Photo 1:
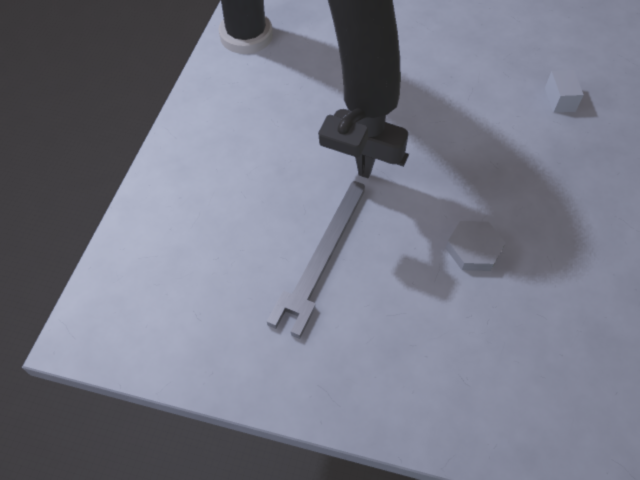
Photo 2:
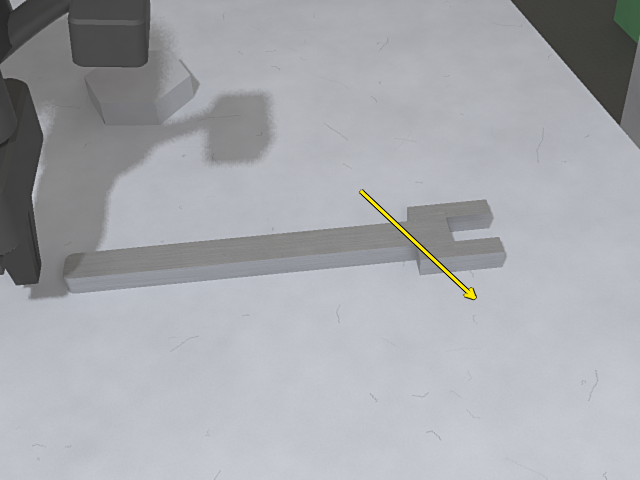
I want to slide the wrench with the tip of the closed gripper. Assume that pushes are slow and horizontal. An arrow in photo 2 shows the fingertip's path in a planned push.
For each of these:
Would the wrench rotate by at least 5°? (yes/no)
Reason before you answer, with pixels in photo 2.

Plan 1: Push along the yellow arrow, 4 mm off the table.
Center of mass: [302, 251]
Path: [361, 191] to [474, 297]
Looking along the push, its line passes 58 mm left of the center of mass.
Pushing on the left turns it clockwise.
Answer: yes
